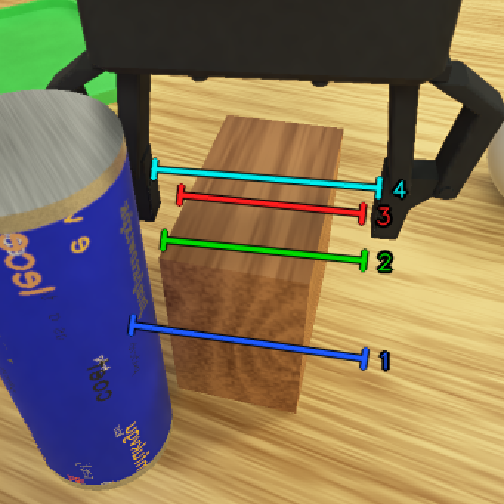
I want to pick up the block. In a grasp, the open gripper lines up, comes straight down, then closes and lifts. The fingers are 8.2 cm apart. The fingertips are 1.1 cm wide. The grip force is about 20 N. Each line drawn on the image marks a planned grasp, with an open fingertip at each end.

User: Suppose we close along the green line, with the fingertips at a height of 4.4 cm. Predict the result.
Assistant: It's held firmly, and lifts cleanly.
